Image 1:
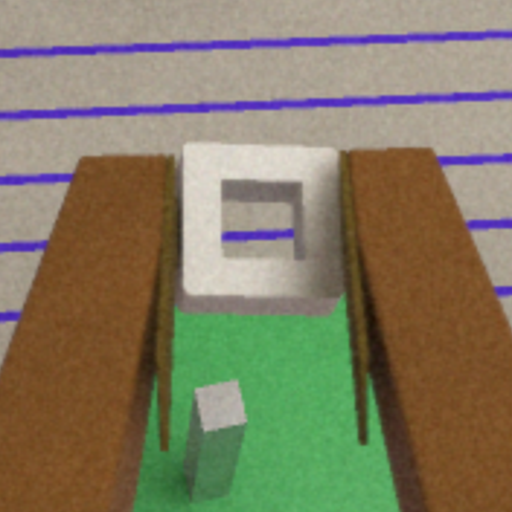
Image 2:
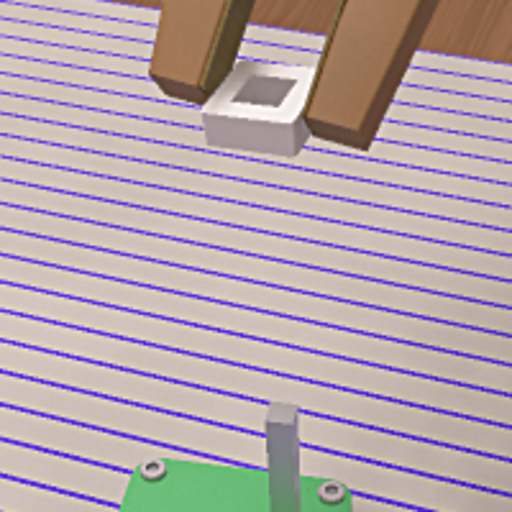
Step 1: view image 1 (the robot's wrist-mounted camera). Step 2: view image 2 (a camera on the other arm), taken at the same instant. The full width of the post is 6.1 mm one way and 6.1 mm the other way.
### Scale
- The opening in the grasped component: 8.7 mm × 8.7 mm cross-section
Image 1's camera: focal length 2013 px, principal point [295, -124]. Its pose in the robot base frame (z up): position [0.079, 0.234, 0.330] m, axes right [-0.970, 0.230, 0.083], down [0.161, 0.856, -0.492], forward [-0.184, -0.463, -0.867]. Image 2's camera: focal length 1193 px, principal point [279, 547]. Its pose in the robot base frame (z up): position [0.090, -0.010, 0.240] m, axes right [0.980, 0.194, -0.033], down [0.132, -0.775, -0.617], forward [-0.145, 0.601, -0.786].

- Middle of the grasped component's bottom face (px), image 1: [253, 240]
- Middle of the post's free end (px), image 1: [220, 405]
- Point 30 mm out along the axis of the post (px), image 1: [233, 342]
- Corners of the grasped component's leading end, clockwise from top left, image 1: [175, 165], [326, 170], [333, 317], [176, 314]
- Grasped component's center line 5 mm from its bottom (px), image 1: [260, 224]
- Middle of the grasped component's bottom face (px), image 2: [269, 125]
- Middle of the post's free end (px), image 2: [281, 412]
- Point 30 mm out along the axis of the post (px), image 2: [276, 304]
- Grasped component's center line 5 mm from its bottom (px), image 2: [265, 98]
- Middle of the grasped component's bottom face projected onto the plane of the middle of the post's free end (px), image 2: [282, 411]
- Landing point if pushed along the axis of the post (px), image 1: [220, 408]
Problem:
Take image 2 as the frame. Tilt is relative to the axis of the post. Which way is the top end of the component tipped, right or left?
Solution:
It's tipped left.
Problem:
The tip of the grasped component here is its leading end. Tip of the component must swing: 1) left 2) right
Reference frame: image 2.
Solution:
1
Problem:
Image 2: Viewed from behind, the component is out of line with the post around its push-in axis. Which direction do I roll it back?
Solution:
Counterclockwise
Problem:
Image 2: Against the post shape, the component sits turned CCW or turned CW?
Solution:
CW
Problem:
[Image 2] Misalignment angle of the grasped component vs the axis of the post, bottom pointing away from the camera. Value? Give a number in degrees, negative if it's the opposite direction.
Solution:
-1
